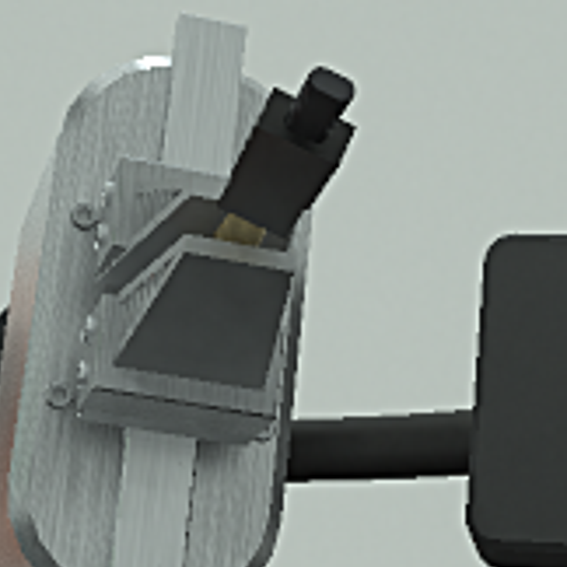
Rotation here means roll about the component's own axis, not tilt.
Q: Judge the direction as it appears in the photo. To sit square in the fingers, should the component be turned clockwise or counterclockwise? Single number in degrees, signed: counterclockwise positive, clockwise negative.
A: 17
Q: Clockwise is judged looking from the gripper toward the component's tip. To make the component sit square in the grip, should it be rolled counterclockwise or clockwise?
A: clockwise
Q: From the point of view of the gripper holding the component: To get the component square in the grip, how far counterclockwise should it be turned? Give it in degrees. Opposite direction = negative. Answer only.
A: -17
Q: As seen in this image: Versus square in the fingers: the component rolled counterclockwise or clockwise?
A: clockwise
